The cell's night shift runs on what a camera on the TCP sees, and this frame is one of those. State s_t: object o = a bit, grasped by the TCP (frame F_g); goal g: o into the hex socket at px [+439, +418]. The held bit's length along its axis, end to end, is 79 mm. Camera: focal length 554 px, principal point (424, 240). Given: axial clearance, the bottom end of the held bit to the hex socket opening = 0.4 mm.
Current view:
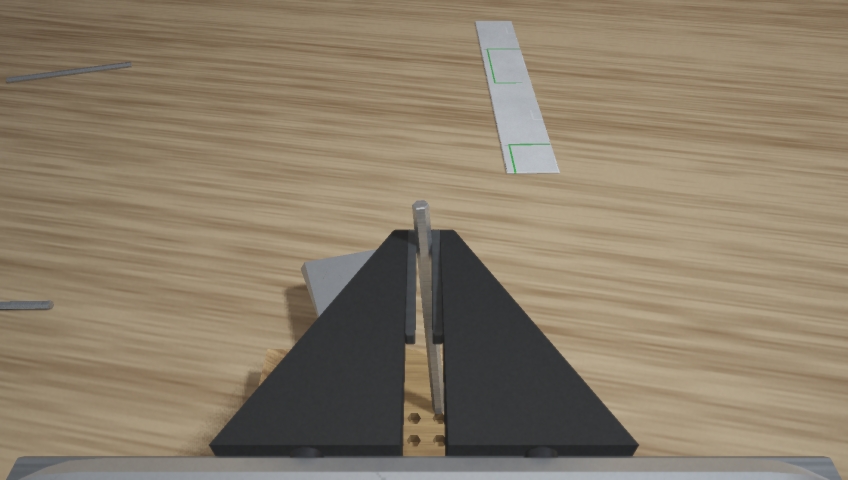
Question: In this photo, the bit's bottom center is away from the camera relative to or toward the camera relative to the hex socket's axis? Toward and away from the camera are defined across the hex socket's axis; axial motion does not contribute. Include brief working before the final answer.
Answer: Bottom at (438, 409), hex socket at (439, 418)
Gap along the axis ≈ 0.4 mm
Pushed straight in, it lands at (438, 410)
Its miss has a component of 8.1 px away from the camera
Scale that way ≈ 2.98 px/mm
Offset = 8.1 / 2.98 = 2.7 mm
=> Away
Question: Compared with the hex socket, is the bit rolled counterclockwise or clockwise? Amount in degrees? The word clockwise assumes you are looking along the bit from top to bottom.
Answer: 0°
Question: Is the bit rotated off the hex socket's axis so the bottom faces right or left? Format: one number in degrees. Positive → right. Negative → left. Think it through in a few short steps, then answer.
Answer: Bottom at (438, 409)
50 mm back along its center line: (428, 295)
If it were straight, that would be at (442, 309)
The difference has a component of 14.7 px left
At about 3.97 px/mm, that's 14.7 / 3.97 = 3.7 mm
Its top leans asin(3.7 / 50) = 4° that way, so its bottom points right
=> 4
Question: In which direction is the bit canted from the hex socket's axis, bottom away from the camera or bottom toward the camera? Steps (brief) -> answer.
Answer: If it were straight, the bit would be seen about 28° from end-on
It's seen about 34° from end-on
Its top leans 34 - 28 = 6° away from the camera, so its bottom points toward the camera
=> Toward
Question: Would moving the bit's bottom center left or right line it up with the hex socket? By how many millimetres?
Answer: Right, 0.3 mm
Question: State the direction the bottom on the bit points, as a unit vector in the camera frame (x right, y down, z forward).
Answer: [0.07, 0.78, 0.63]
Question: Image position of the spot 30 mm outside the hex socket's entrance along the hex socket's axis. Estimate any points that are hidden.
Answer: (441, 364)
